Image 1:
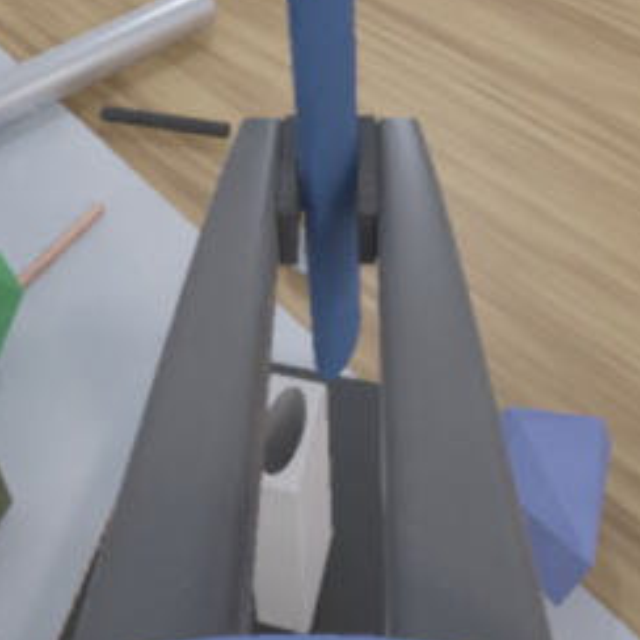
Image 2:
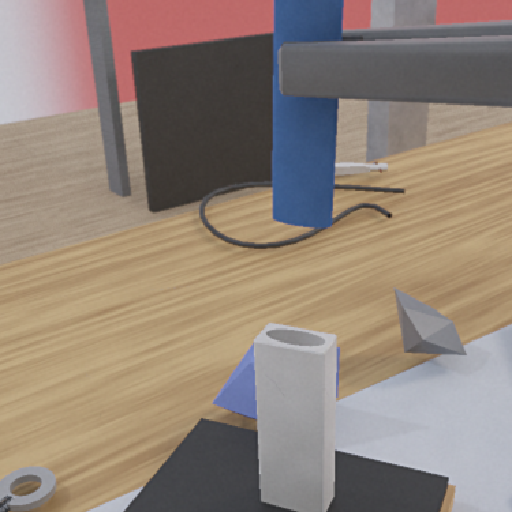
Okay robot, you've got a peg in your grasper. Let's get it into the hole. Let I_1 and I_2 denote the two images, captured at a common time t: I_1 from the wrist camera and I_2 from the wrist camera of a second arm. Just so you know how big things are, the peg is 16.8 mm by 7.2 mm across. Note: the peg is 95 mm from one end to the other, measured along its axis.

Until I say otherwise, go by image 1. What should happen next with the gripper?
Swing the peg's top 2.1° farther from the camera, pivoting on its tip. Shift the peg 10 mm left and 1 mm farther from the camera. Then guide it straight in.

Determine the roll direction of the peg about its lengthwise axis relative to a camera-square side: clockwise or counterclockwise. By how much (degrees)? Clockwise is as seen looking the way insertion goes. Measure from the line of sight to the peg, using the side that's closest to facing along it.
Clockwise, 14.6°

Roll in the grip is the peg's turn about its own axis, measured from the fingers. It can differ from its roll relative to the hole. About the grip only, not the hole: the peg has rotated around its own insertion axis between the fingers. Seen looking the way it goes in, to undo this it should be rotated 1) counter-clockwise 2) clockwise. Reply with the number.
1

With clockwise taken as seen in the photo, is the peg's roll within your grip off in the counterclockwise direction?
No
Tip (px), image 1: (337, 332)
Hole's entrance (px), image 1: (283, 429)
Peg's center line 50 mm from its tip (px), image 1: (327, 118)
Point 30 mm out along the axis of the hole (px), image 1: (274, 330)
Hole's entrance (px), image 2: (295, 337)
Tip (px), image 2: (301, 221)
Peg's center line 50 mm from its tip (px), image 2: (308, 20)
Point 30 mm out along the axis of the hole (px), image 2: (293, 236)
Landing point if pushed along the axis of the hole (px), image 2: (302, 319)
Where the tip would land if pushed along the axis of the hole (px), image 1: (339, 431)
